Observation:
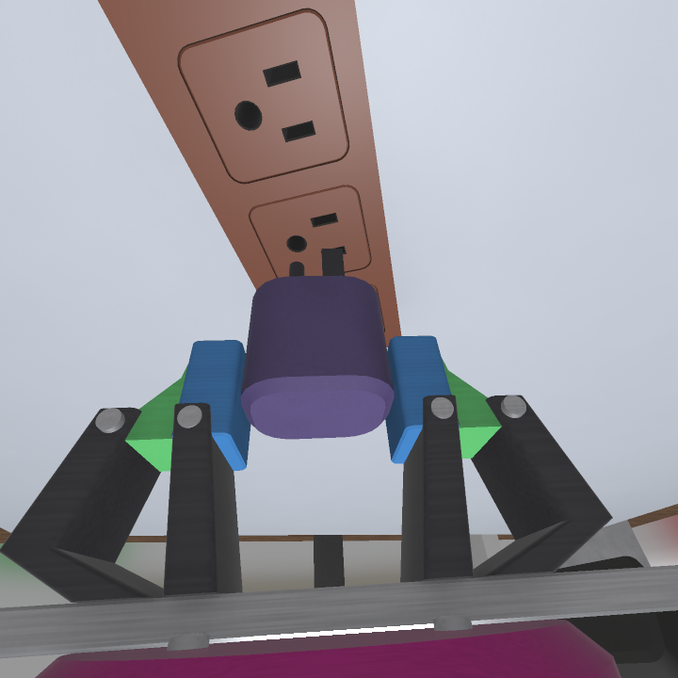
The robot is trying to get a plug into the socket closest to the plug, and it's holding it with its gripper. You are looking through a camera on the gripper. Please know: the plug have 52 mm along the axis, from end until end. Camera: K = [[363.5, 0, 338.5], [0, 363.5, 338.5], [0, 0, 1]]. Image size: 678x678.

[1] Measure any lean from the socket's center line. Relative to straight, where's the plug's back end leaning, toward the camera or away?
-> It's leaning away from the camera.
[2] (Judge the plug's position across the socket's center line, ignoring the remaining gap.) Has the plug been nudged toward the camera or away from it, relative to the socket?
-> Away from it
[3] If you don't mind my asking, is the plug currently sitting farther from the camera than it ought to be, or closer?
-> farther
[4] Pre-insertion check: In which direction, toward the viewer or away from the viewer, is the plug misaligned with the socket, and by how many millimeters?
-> Away from the viewer, 3.1 mm
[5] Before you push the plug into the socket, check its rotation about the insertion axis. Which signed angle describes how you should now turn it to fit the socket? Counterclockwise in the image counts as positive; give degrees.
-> +14°
